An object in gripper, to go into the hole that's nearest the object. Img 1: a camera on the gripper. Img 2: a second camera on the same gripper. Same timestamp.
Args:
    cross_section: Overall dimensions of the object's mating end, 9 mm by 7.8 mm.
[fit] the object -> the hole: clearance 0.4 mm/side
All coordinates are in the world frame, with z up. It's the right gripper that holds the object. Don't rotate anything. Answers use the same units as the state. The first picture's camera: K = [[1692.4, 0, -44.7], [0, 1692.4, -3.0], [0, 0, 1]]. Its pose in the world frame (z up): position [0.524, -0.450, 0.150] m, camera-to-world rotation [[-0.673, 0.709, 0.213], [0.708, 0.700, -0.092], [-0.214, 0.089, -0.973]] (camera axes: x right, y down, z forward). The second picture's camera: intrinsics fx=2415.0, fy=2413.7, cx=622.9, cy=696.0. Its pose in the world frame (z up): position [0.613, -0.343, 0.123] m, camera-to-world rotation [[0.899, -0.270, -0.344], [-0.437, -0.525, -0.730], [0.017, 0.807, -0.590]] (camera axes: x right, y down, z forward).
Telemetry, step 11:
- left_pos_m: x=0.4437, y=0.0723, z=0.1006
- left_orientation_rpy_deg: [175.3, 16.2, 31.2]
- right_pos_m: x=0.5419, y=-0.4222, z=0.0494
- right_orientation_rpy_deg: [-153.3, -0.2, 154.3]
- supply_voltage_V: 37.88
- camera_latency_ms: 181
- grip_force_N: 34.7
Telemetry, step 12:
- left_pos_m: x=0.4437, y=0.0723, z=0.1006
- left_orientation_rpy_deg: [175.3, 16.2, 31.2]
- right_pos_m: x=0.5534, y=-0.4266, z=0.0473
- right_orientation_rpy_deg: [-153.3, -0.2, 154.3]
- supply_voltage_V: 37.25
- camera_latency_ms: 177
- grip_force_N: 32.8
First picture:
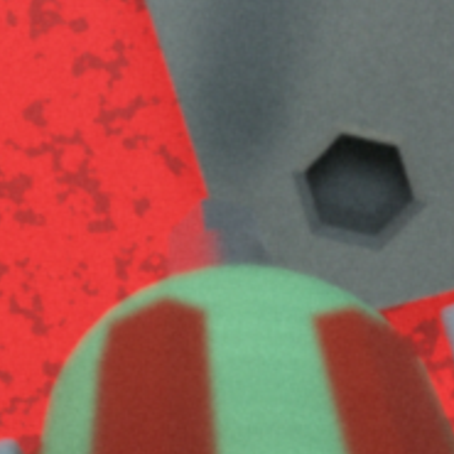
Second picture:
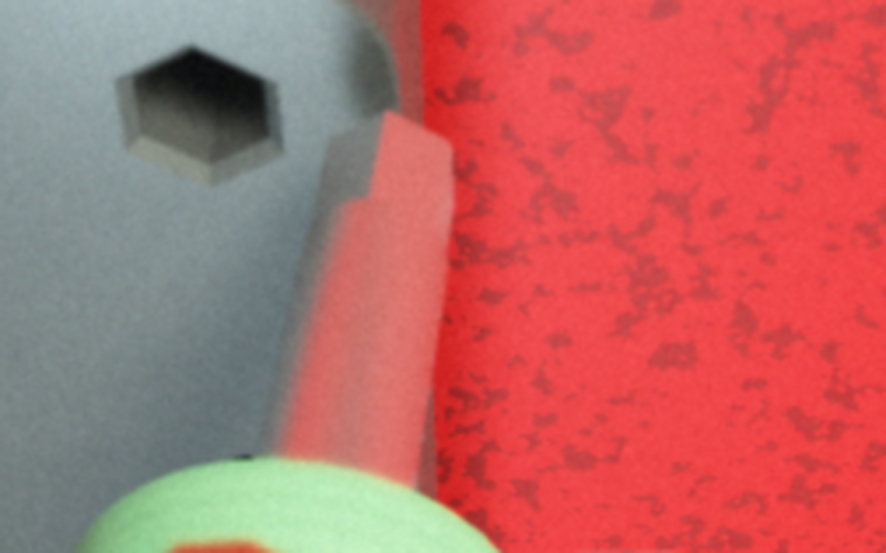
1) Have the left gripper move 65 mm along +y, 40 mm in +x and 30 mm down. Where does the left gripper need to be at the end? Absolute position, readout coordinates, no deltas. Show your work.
Now at x=0.4437, y=0.0723, z=0.1006
Move by x=0.0400, y=0.0650, z=-0.0300
x: 0.4437 + 0.0400 = 0.4837
y: 0.0723 + 0.0650 = 0.1373
z: 0.1006 - 0.0300 = 0.0706
So: x=0.4837, y=0.1373, z=0.0706

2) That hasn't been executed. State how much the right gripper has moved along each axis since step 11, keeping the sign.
x=0.0115, y=-0.0044, z=-0.0021

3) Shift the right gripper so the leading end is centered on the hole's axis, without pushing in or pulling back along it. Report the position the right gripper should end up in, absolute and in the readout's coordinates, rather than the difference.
x=0.5419, y=-0.4211, z=0.0473
